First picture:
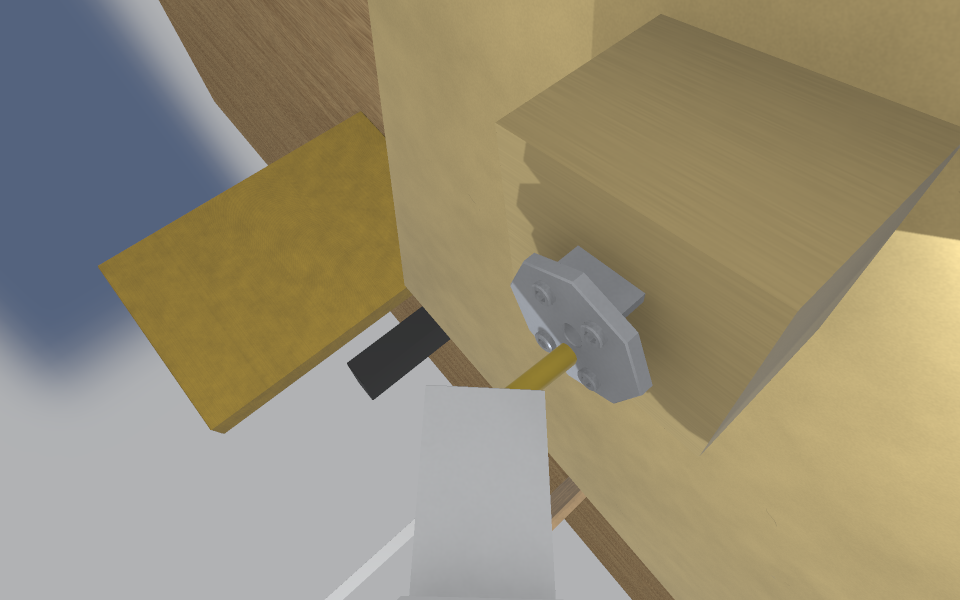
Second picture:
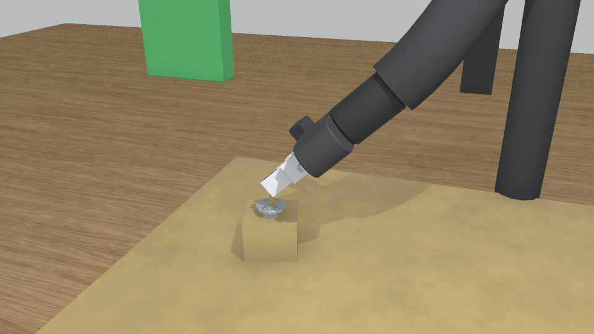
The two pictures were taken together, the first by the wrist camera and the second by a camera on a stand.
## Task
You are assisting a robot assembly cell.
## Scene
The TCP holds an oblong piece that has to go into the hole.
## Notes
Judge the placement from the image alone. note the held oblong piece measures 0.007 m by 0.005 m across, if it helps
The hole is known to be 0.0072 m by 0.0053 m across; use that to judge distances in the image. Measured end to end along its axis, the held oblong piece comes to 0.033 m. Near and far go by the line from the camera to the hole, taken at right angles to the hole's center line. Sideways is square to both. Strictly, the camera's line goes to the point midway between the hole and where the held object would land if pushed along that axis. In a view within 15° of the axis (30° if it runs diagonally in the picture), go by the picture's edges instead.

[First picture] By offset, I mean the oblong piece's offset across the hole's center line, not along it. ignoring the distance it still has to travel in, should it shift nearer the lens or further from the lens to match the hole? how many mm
nearer the lens, 2.7 mm
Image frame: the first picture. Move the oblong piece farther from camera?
No
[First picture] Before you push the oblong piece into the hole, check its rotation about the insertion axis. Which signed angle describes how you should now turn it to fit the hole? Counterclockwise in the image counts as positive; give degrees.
+8°
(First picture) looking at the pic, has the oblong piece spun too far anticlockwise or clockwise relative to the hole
clockwise
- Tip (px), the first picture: x=568, y=353
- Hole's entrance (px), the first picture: x=572, y=335
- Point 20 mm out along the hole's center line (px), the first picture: x=505, y=392
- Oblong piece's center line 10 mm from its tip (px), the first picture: x=535, y=380
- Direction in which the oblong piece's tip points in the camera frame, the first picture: [0.78, -0.55, 0.28]
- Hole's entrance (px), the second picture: x=271, y=203
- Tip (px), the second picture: x=272, y=203
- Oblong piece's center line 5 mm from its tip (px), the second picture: x=272, y=200
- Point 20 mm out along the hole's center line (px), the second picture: x=271, y=190
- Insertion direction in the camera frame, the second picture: [0.01, 0.91, 0.42]
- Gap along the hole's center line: 2.5 mm
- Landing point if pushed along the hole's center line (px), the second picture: x=272, y=205
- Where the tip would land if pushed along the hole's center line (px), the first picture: x=576, y=347
